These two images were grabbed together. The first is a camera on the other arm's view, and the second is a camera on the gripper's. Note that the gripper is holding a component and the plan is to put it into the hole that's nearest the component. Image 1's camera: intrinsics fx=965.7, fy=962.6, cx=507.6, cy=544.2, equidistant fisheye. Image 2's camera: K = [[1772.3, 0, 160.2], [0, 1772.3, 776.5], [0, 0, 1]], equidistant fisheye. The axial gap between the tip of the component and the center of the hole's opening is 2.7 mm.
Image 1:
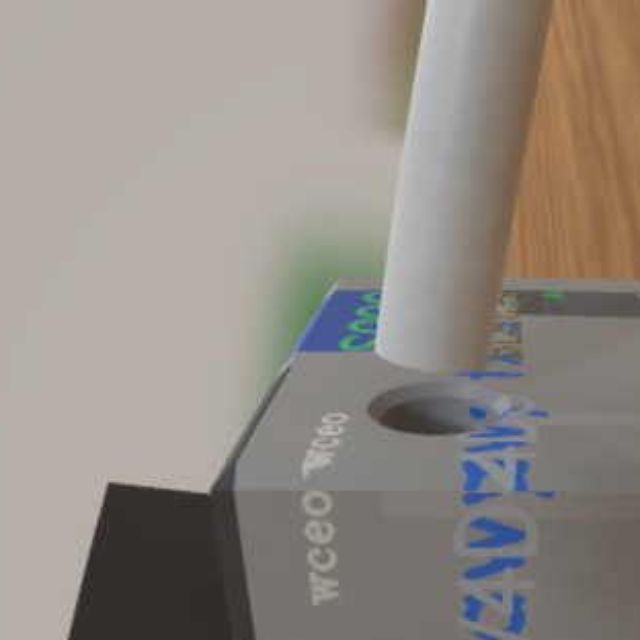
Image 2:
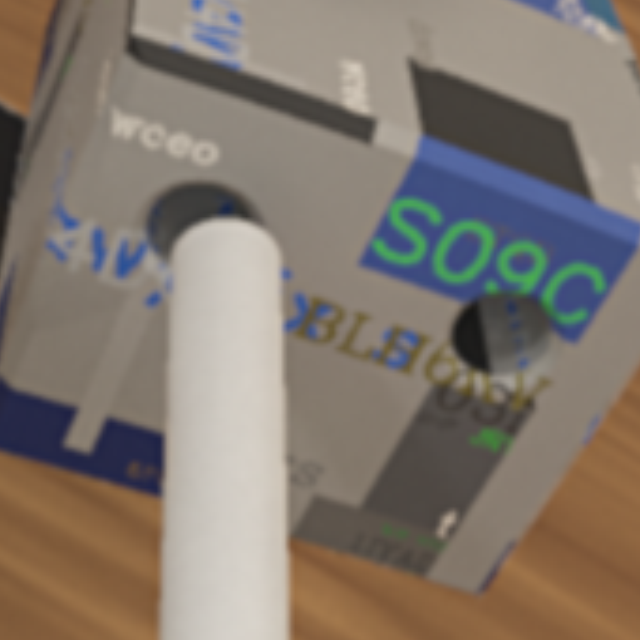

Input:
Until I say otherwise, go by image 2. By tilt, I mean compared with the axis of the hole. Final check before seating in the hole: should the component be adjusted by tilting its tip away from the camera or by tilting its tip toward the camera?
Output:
It should be adjusted by tilting its tip 10° away from the camera.
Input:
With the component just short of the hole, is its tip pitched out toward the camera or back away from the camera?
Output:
Out toward the camera
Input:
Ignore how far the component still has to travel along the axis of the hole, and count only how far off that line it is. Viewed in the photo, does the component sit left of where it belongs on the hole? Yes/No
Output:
No
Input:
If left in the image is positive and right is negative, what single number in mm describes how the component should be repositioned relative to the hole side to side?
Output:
+1.7 mm
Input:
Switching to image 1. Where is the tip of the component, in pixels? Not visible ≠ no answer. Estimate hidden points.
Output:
(431, 355)
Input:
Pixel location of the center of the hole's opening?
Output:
(439, 406)
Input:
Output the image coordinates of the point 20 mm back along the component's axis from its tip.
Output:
(485, 27)
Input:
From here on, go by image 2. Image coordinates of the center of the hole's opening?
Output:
(199, 236)
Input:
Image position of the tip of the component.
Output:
(225, 259)
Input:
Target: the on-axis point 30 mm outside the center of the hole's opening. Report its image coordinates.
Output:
(192, 539)
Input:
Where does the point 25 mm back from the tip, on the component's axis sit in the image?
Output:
(224, 564)
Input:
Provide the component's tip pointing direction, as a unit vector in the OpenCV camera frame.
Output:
[0.03, -0.86, 0.51]
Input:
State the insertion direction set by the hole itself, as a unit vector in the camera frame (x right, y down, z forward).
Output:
[0.03, -0.76, 0.65]
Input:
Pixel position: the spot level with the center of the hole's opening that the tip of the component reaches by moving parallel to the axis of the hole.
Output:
(225, 237)
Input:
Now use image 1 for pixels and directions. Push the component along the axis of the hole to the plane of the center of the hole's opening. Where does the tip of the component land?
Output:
(432, 396)
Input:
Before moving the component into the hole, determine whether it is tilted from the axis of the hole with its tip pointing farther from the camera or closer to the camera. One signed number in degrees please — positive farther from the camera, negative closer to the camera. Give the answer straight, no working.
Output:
-3
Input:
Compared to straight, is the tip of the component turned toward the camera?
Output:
Yes
